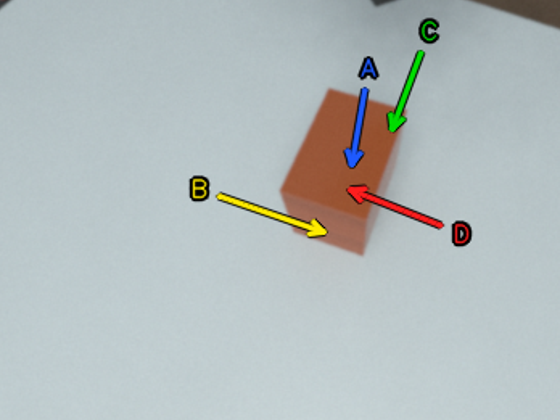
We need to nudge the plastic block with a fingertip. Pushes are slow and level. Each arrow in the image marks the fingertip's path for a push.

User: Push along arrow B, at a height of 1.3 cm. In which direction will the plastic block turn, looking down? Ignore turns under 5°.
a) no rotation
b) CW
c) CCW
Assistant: c
